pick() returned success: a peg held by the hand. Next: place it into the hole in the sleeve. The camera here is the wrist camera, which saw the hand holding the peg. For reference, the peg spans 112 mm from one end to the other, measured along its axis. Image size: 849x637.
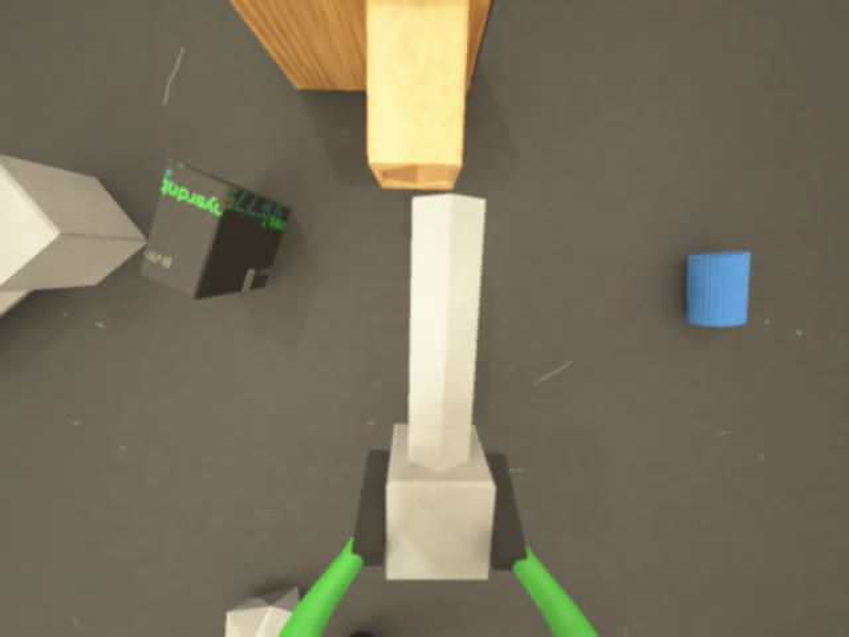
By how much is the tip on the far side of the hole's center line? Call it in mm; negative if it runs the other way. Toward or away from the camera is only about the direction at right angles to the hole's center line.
-8.3
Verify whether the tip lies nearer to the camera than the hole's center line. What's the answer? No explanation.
yes
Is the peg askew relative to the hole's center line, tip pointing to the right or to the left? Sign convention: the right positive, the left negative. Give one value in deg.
0.0
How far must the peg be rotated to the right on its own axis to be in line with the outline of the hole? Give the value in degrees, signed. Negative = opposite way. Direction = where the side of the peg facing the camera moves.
-1.5
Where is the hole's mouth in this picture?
(416, 177)
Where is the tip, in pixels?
(447, 202)
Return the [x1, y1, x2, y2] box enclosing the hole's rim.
[382, 166, 448, 186]
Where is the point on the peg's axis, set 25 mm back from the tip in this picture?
(443, 291)
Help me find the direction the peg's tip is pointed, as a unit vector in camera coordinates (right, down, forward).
[0.02, -0.98, -0.19]
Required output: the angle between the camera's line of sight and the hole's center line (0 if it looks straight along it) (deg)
75.6
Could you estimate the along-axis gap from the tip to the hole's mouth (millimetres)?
8.5
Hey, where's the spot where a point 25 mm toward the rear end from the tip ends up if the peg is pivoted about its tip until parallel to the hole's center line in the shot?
(443, 291)
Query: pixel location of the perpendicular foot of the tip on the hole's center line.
(415, 207)
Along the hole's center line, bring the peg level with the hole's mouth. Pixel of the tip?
(448, 170)
